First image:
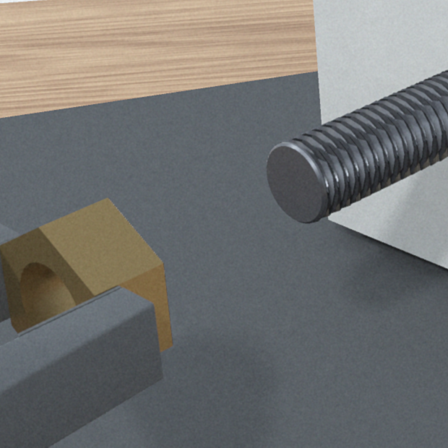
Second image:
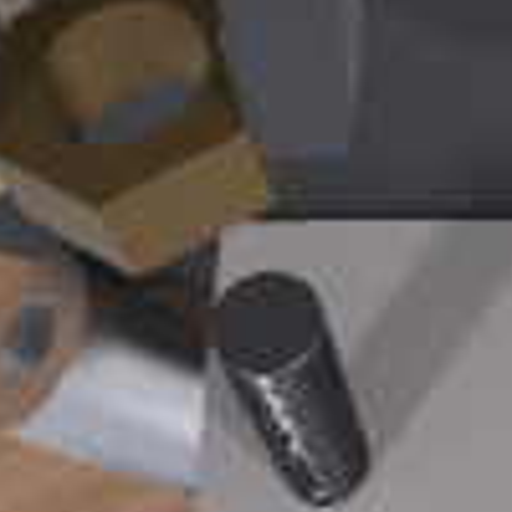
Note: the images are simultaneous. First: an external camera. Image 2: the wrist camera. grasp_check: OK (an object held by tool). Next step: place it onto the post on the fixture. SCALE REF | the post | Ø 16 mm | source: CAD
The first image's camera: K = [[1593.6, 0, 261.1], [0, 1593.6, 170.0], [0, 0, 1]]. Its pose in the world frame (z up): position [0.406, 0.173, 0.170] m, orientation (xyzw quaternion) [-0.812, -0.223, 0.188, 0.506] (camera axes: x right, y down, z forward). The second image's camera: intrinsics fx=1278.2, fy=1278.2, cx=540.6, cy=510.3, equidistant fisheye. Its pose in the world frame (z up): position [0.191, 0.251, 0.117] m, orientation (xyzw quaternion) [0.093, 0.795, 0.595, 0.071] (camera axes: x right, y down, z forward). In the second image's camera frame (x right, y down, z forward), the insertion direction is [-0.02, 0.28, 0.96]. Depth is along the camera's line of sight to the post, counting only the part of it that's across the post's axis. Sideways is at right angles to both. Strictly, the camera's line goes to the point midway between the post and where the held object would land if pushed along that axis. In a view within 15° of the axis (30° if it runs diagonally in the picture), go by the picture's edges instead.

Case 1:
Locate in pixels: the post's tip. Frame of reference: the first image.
(293, 184)

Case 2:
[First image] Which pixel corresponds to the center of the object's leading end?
(119, 279)

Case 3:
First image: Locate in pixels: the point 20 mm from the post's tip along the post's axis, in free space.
(208, 223)

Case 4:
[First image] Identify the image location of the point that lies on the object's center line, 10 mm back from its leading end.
(69, 302)

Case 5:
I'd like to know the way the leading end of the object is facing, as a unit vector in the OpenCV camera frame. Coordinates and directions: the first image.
[0.74, -0.33, 0.59]

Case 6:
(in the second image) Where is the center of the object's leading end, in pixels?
(157, 147)

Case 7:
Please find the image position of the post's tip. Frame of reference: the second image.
(264, 322)

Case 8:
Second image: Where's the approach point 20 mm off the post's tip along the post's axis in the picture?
(233, 249)

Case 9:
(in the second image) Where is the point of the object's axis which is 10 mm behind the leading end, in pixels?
(130, 91)

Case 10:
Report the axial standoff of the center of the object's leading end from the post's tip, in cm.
4.2 cm

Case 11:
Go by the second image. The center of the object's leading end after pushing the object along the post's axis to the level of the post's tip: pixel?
(237, 321)

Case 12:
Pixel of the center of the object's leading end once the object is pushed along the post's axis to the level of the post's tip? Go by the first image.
(307, 191)

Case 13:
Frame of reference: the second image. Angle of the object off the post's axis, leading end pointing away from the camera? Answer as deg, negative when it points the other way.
0

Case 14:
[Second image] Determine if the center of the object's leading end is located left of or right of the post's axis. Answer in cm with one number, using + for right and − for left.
-0.3

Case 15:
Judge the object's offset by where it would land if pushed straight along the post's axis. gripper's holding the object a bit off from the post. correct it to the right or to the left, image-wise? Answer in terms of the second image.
to the right

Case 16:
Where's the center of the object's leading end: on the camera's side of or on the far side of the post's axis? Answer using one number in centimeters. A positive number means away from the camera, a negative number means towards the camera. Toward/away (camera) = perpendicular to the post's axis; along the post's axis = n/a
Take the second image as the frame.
0.2

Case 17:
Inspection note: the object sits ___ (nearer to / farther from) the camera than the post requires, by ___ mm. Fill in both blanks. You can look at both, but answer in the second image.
Farther from, 2 mm

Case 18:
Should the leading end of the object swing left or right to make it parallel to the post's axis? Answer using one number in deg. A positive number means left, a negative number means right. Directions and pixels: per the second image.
1

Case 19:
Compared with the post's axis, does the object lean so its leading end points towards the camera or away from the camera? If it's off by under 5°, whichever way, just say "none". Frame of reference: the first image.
none

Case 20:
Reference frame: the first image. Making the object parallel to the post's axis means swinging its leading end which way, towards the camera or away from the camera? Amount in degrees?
towards, 1°
